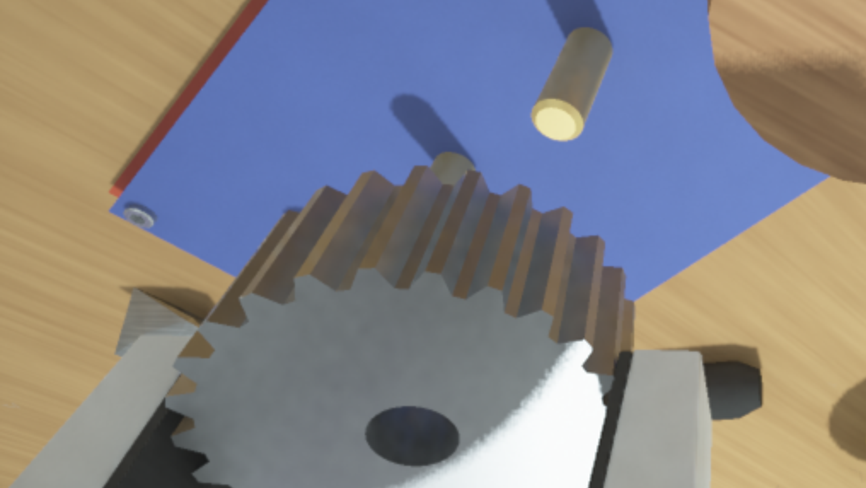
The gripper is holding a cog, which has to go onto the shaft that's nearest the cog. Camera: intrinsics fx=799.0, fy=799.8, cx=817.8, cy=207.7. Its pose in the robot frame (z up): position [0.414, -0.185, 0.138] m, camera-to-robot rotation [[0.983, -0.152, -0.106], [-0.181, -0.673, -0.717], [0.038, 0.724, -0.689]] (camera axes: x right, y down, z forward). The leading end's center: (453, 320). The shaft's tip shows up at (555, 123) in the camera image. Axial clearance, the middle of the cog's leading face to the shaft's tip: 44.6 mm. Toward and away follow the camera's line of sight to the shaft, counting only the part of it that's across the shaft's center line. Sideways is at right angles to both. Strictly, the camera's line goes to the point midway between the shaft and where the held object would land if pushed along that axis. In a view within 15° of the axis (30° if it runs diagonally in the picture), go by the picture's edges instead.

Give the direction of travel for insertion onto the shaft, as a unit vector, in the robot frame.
[0.05, -0.08, -1.00]
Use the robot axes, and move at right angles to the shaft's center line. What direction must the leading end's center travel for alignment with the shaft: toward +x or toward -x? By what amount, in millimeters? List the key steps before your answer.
Move to the right ≈ 1.5 mm, along [0.75, -0.65, 0.09]
Move further from the camera ≈ 3.2 mm, along [-0.66, -0.75, 0.03]
x: 1.5 × 0.75 + 3.2 × -0.66 = -1.0 mm
=> -x, 1.0 mm
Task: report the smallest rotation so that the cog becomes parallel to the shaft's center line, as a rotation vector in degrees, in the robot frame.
[7, -11, 1]
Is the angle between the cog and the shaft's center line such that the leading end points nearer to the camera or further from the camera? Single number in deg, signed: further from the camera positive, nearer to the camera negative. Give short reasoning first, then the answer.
Leading end at (453, 320)
10 mm back along its center line: (433, 379)
If it were straight, that would be at (421, 389)
The difference has a component of 11.1 px nearer to the camera
At about 4.91 px/mm, that's 11.1 / 4.91 = 2.3 mm
Its rear end leans asin(2.3 / 10) = 13° that way, so its leading end points further from the camera
=> +13
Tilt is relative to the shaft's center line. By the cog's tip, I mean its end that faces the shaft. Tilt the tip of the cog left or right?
Right
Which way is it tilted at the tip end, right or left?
left
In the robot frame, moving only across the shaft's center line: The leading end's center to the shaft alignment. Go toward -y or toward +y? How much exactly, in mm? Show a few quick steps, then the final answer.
Move to the right ≈ 1.5 mm, along [0.75, -0.65, 0.09]
Move further from the camera ≈ 3.2 mm, along [-0.66, -0.75, 0.03]
y: 1.5 × -0.65 + 3.2 × -0.75 = -3.4 mm
=> -y, 3.4 mm
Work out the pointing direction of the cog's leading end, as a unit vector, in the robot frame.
[-0.15, -0.20, -0.97]
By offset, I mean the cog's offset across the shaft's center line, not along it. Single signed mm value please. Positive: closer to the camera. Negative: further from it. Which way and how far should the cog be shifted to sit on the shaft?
-3.2
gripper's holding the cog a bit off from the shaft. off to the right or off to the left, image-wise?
to the left
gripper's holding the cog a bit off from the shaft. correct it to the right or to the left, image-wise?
to the right
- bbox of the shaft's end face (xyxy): [535, 107, 575, 139]
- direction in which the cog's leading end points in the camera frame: [-0.15, -0.54, 0.83]
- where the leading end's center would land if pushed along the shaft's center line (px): (552, 106)
